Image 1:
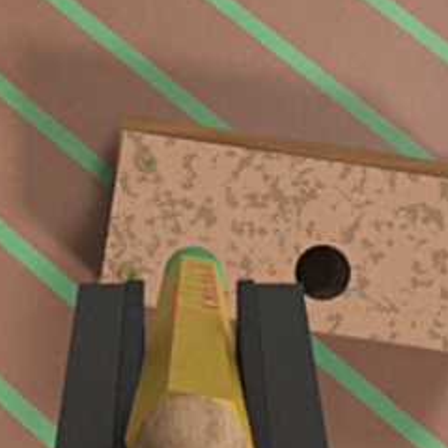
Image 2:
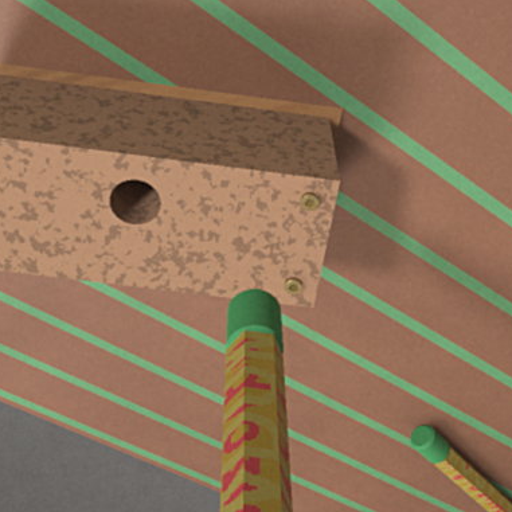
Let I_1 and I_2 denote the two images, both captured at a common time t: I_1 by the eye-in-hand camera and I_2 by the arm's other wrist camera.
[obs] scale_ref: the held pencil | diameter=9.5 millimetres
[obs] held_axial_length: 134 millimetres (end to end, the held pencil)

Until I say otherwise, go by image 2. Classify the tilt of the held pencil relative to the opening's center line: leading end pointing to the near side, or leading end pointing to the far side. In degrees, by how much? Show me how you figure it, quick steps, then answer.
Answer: If it were straight, the held pencil would be seen about 36° from end-on
It's seen about 32° from end-on
Its back end leans 36 - 32 = 4° to the near side, so its leading end points to the far side
Answer: 4° to the far side

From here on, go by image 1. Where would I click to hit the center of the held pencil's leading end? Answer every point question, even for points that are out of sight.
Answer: (193, 274)

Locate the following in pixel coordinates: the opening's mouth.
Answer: (322, 272)

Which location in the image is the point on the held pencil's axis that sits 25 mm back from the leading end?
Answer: (192, 292)

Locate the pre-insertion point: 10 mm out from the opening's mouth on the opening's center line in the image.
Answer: (328, 275)

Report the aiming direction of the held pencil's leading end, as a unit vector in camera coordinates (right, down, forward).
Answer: [0.01, -0.04, 1.00]

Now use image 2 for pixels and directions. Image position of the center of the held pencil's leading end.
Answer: (254, 309)

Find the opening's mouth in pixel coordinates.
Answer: (135, 202)

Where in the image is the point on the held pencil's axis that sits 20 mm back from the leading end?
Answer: (255, 378)

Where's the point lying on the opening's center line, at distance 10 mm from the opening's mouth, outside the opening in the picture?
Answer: (129, 226)

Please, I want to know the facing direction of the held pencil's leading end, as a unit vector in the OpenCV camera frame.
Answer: [0.00, -0.40, 0.92]

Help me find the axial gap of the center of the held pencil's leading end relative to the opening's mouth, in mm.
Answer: 36.5

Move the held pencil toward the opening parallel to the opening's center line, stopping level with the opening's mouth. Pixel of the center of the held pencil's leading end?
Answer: (254, 207)

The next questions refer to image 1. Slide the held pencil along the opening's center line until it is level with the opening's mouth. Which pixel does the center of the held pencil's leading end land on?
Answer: (191, 265)

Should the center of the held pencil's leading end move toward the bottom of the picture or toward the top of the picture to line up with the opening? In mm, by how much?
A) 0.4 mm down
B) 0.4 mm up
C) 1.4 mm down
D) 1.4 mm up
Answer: C

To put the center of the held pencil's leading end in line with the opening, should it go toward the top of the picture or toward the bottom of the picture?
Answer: down

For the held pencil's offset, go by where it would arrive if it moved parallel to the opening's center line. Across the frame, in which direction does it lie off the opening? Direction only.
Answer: left
